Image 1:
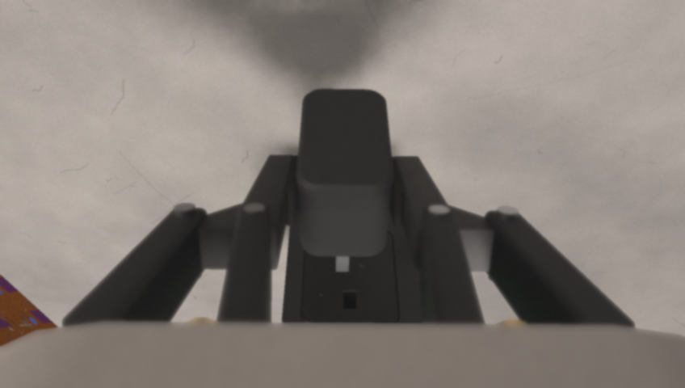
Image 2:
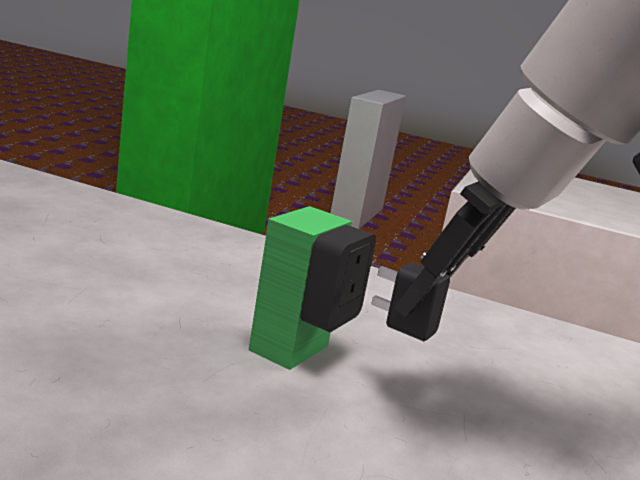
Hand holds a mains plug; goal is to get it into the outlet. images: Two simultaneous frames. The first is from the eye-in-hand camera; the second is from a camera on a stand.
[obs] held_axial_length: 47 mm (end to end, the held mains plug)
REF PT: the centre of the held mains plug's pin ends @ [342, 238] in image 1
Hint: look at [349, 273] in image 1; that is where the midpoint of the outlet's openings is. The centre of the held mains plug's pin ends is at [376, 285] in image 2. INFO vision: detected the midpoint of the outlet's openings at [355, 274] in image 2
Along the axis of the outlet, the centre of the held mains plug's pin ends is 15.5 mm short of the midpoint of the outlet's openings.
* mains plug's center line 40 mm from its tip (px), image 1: [344, 150]
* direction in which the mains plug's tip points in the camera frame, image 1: [-0.02, 0.70, 0.72]
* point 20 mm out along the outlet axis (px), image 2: [380, 284]
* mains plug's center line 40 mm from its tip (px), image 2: [428, 305]
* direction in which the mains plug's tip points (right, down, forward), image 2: [-0.83, -0.31, 0.46]
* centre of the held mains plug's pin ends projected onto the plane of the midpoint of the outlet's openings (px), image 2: [356, 277]
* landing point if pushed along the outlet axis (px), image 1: [341, 266]
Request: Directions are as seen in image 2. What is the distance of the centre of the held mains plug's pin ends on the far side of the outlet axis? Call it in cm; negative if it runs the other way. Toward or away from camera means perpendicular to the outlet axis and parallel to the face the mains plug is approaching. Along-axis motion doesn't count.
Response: 0.40
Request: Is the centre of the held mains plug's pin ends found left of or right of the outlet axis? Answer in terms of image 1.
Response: left
